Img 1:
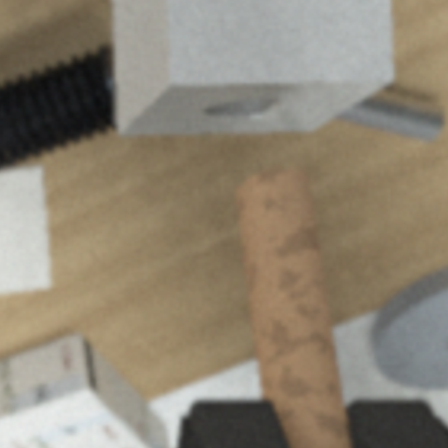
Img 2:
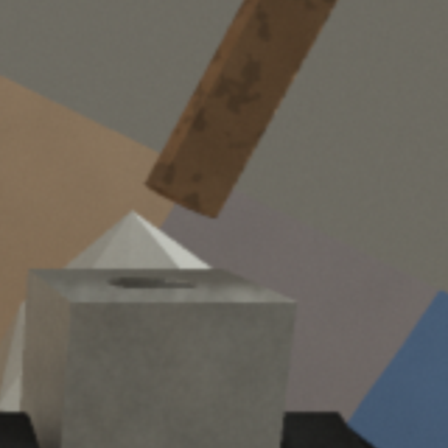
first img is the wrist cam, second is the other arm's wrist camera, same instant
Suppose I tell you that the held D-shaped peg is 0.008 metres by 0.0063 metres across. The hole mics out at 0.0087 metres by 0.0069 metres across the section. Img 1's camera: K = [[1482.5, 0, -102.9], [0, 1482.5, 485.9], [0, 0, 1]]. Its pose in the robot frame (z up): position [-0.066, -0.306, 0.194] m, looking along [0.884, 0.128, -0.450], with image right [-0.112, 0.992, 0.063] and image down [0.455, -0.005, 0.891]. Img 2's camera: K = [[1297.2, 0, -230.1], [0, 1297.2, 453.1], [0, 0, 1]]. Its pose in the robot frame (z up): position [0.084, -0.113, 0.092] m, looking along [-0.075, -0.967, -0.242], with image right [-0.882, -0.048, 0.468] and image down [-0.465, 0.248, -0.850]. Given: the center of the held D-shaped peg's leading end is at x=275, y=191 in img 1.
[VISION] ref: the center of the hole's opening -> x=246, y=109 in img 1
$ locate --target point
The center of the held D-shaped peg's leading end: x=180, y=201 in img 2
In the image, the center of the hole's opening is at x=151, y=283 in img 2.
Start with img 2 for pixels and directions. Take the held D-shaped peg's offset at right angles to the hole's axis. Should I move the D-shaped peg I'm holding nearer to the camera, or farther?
I should move it farther.

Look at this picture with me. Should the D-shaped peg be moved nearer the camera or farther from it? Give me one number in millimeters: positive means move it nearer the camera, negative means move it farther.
-1.7 mm

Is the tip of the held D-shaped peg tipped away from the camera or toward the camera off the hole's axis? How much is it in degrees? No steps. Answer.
Toward, 12°

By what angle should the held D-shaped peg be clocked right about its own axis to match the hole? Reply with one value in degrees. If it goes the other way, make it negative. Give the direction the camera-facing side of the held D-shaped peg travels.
3

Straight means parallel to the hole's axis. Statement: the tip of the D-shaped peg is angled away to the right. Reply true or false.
false

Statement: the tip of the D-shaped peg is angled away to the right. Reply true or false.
false

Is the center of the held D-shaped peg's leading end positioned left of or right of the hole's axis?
Right
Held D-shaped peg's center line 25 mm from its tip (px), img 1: x=306, y=407
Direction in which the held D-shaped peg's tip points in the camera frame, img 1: [-0.01, -0.90, 0.43]
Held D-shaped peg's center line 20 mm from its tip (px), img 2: x=282, y=14
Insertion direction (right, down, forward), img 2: [0.00, 0.96, 0.29]
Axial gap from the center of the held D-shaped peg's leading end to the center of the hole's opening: 8.7 mm
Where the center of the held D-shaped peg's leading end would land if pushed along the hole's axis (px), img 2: x=172, y=287
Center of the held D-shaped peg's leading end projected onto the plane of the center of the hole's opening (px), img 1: x=272, y=105

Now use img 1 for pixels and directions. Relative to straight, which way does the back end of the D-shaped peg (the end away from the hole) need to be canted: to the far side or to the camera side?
Far side

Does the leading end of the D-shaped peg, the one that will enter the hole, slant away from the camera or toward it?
away
